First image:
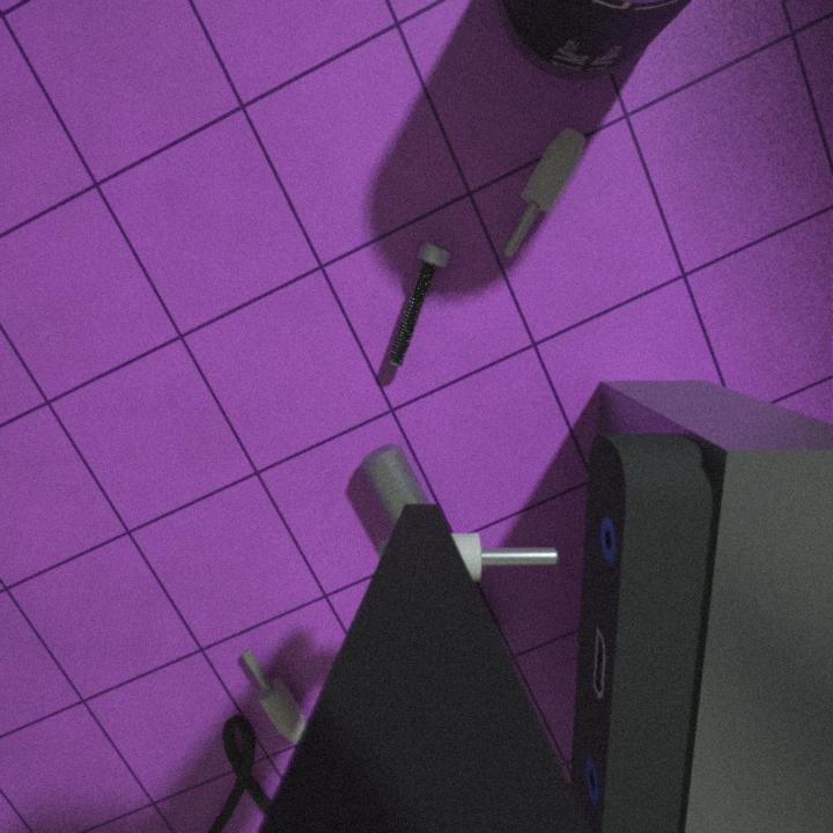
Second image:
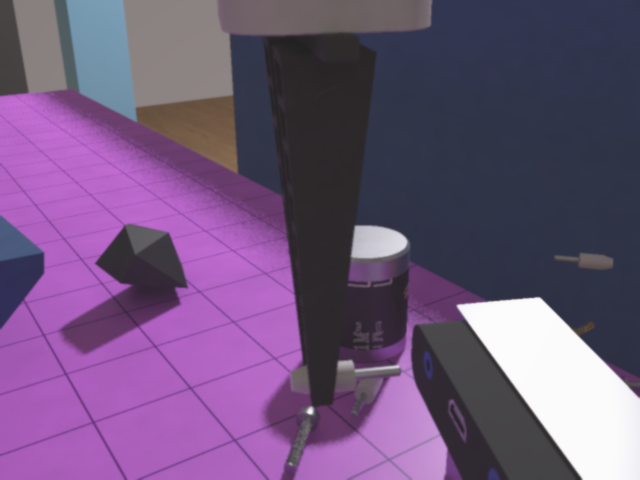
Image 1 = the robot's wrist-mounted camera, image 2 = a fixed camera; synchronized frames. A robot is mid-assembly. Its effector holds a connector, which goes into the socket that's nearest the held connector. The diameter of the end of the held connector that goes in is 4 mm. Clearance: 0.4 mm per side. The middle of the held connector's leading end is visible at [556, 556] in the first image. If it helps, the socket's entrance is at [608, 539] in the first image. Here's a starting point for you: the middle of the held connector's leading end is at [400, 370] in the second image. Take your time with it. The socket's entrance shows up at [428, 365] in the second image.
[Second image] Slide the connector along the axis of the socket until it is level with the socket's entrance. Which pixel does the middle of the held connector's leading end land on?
[431, 367]

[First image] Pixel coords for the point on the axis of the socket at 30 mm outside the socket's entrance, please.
[478, 540]

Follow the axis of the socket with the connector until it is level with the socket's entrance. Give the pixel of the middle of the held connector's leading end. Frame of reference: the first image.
[608, 555]

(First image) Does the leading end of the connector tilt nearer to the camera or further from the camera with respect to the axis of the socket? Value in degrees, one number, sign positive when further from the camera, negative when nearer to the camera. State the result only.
0

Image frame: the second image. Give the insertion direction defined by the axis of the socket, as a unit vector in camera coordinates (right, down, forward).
[0.99, -0.07, 0.13]

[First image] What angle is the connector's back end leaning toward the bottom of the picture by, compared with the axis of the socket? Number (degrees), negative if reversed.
0

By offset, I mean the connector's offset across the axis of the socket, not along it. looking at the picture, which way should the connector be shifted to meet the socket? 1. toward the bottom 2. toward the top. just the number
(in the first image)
2

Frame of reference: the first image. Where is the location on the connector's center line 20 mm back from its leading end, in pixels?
[470, 557]

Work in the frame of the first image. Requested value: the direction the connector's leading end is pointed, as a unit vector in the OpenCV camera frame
[1.00, -0.01, -0.01]

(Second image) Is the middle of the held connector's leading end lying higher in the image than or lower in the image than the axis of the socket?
lower

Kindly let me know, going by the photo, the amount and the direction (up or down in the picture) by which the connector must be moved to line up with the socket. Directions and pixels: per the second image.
Up, 1 mm
